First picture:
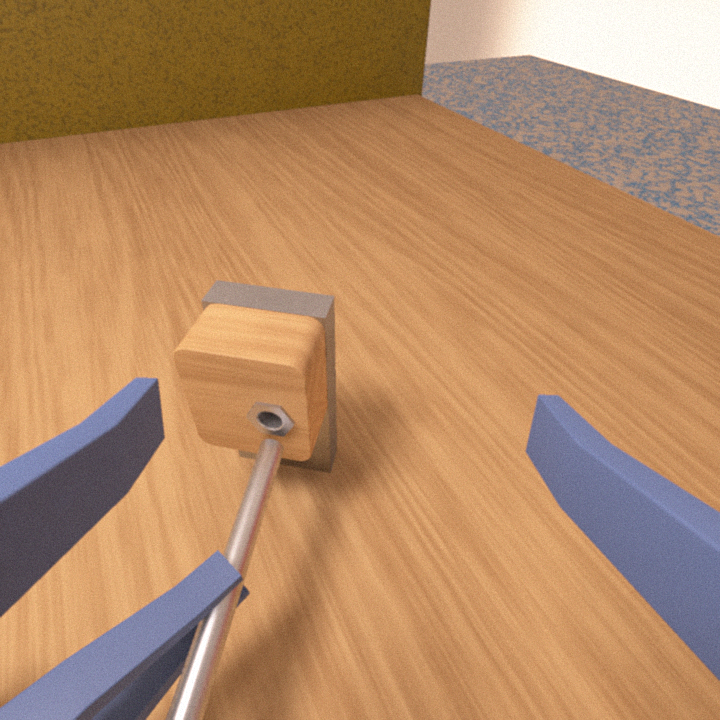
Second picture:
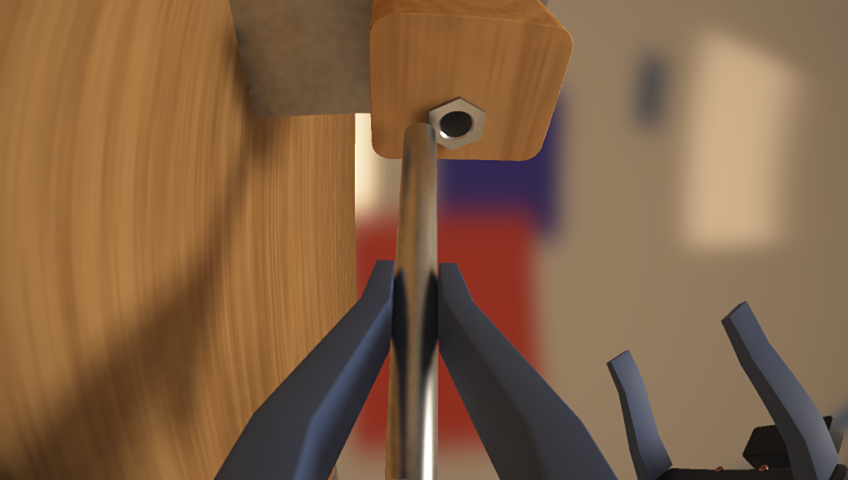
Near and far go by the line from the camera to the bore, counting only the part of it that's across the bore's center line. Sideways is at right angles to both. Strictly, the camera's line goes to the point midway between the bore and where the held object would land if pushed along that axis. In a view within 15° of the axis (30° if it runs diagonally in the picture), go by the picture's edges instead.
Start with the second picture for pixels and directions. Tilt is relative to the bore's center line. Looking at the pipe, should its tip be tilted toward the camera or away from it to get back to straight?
away

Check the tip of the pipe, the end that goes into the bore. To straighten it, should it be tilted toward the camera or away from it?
Away from it

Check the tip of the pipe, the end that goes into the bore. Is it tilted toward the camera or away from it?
Toward the camera

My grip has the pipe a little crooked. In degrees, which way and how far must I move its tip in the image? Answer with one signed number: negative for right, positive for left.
5°

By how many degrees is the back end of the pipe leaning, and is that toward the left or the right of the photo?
5°, toward the left.

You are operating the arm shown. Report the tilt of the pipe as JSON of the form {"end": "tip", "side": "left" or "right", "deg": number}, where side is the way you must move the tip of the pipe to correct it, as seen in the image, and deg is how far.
{"end": "tip", "side": "left", "deg": 5}

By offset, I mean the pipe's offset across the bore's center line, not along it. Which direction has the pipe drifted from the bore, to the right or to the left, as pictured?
It has drifted to the left.

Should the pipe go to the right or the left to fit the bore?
It should go to the right.

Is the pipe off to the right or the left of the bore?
It's off to the left.
